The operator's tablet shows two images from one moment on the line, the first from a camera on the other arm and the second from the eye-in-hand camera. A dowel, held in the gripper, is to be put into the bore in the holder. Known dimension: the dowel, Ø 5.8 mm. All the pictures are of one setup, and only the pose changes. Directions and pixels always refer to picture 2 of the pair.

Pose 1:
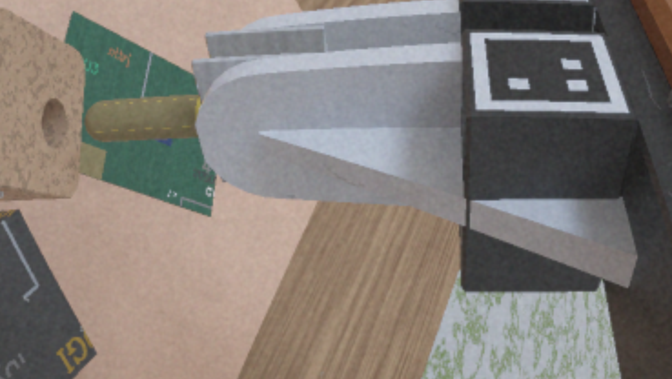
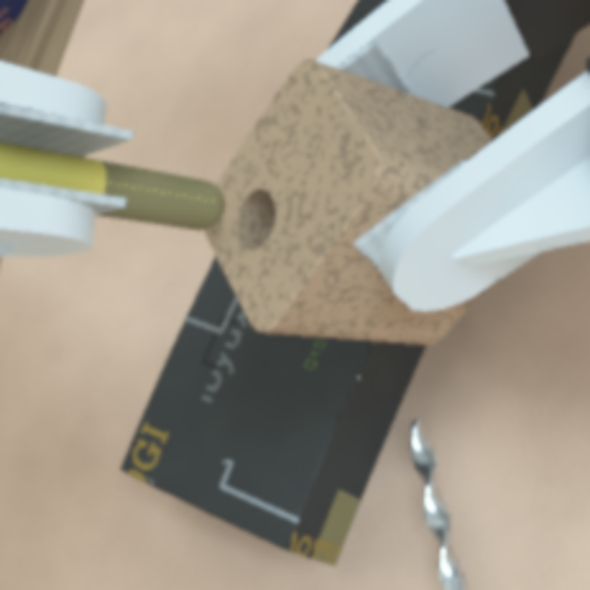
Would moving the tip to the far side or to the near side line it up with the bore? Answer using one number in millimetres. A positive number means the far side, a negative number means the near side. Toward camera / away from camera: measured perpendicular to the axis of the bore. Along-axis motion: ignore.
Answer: 0
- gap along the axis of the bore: 6 mm

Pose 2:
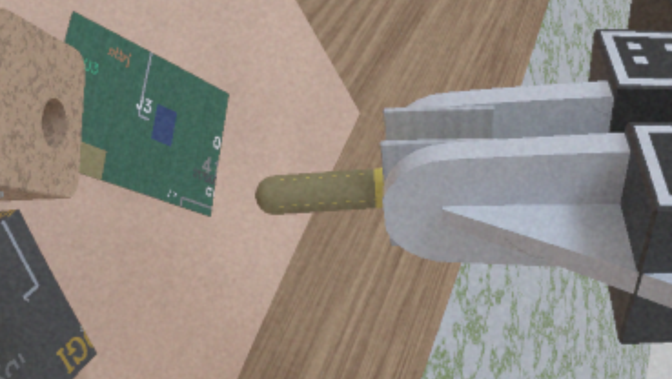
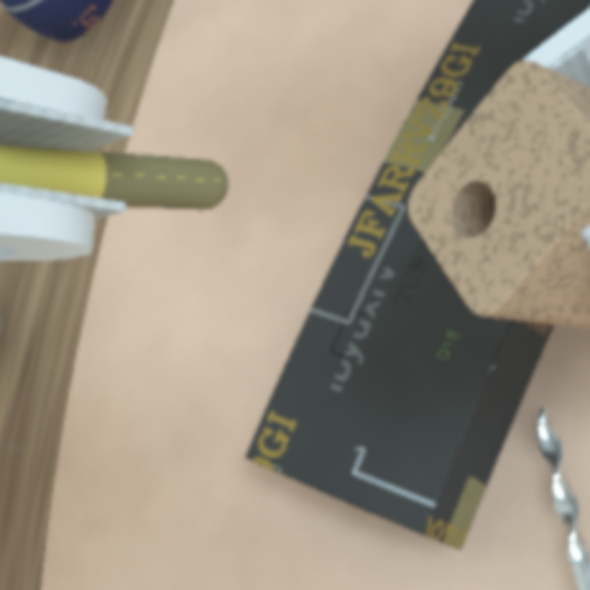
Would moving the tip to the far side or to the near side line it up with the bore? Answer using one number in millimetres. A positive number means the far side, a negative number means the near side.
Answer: -15
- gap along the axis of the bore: 28 mm

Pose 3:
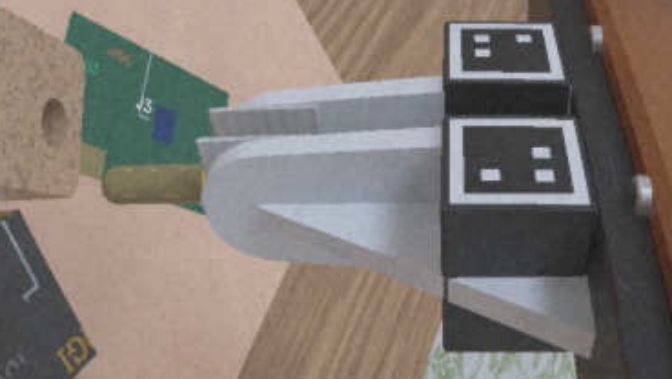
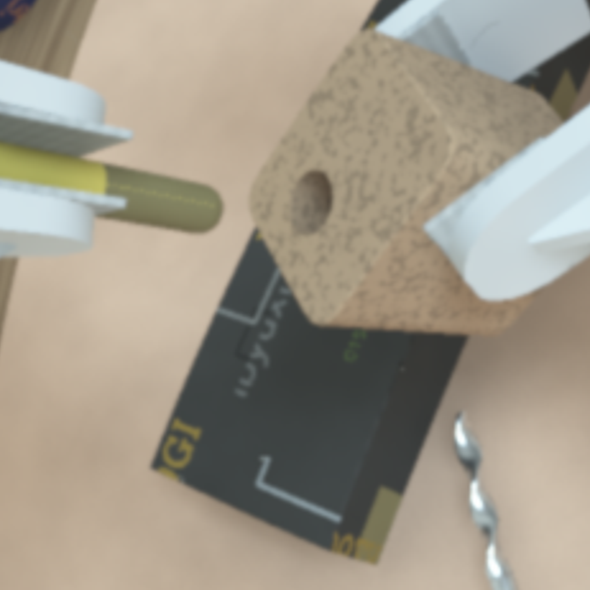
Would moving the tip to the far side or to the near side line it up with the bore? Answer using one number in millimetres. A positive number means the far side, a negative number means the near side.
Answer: -12
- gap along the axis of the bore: 4 mm

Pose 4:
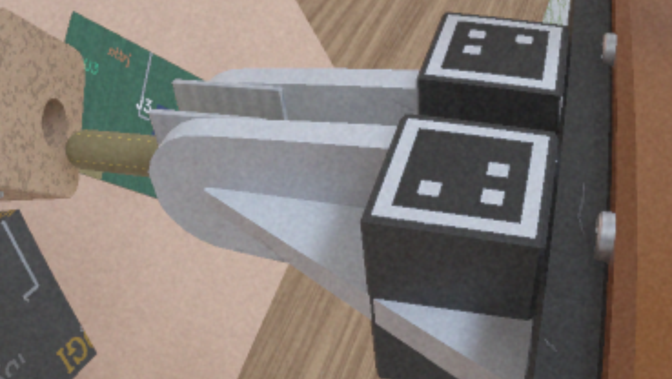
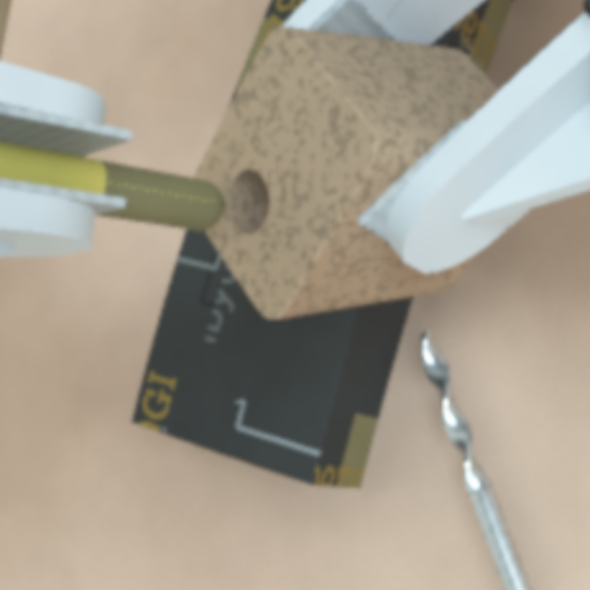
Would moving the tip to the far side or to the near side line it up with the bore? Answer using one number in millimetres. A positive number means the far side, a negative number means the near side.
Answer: -5
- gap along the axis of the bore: 1 mm

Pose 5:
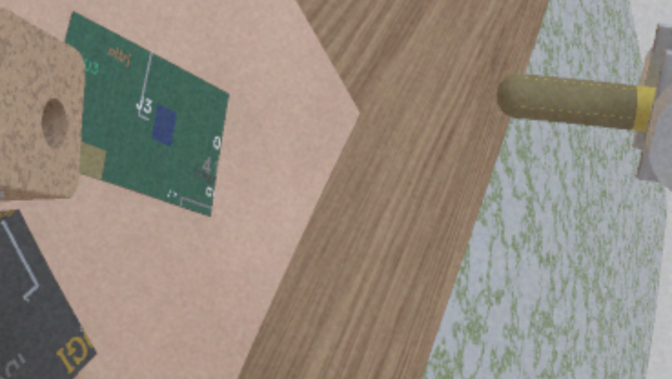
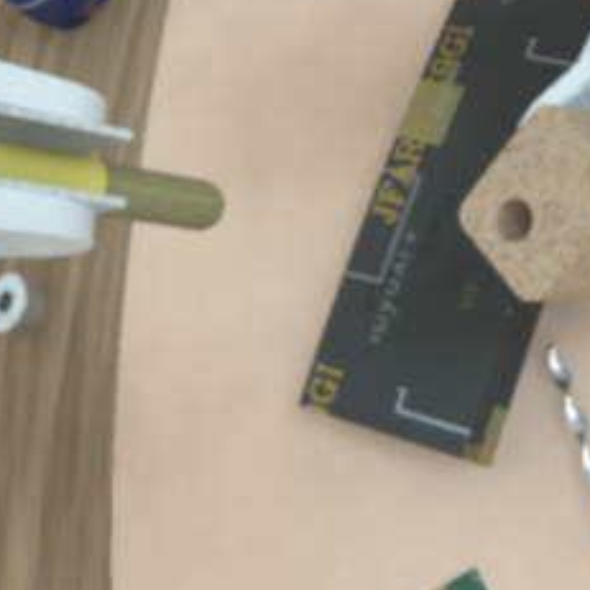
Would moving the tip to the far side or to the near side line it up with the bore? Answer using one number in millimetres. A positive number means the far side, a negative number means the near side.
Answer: 2
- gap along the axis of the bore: 62 mm

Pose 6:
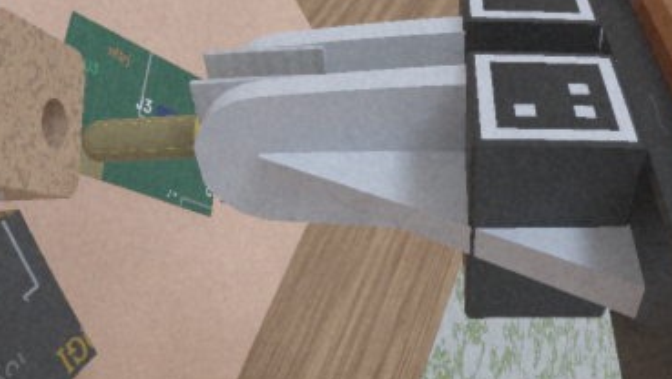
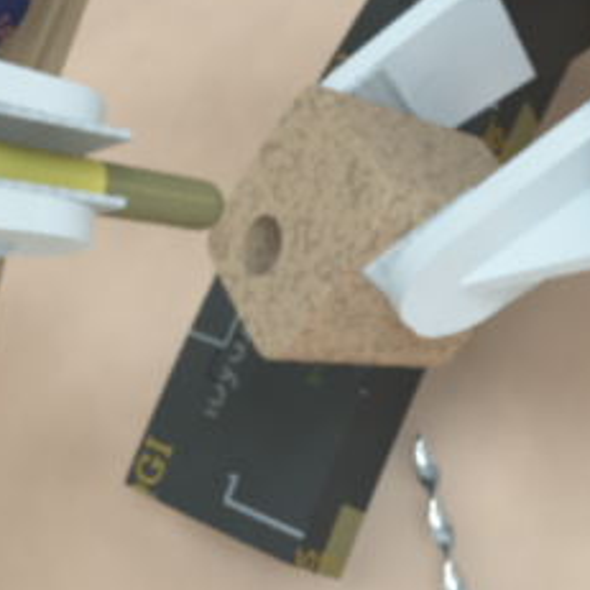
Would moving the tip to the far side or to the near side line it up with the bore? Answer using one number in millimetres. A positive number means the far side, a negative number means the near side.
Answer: -2
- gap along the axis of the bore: 6 mm
